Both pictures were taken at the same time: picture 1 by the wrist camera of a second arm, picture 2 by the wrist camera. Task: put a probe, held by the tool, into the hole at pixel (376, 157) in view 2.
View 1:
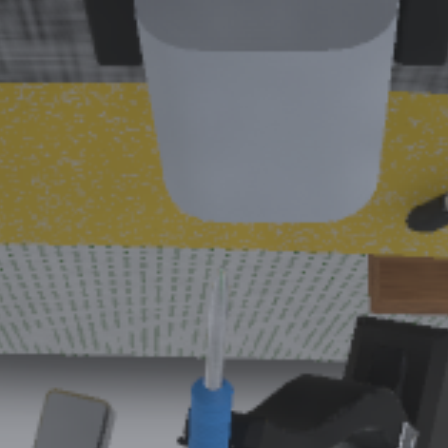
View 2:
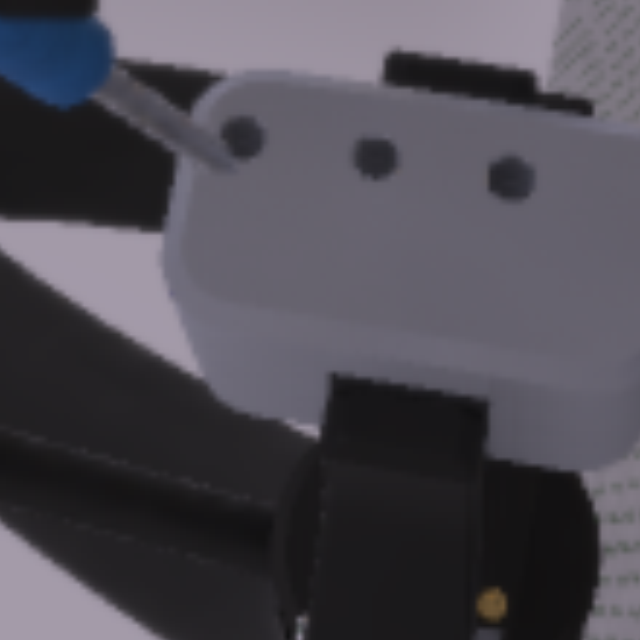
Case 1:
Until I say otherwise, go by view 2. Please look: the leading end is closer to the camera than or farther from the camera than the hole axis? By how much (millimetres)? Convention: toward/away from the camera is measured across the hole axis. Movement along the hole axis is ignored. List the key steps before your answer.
View 2: leading end at [234, 170], hole at [376, 157]
View 1: leading end at [222, 267], hole at [311, 112]
Let g be the gap along the axis, d the offset away from view 2's camera, and s the offset to the right in view 2
s ≈ -13.8 mm
In view 2 it looks -0.2 mm out along the axis: 0.37 g + 0.93 d + 0.08 s = -0.2
In view 1 it looks 25.9 mm out along the axis: 0.62 g + 0.23 d - 0.75 s = 25.9
Solving: g = 29.0 mm, d = -10.6 mm
So: 10.6 mm closer
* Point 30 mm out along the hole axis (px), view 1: [308, 221]
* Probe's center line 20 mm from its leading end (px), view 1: [215, 350]
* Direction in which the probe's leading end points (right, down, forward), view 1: [0.10, -0.65, -0.75]
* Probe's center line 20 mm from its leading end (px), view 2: [134, 102]
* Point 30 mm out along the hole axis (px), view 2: [364, 38]
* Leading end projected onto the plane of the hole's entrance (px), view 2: [261, 271]
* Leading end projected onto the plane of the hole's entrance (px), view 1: [210, 165]
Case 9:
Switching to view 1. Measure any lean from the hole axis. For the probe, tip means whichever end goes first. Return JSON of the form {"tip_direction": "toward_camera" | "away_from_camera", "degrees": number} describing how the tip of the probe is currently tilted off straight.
{"tip_direction": "away_from_camera", "degrees": 18}
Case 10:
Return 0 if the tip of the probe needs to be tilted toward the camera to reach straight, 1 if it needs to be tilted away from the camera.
0
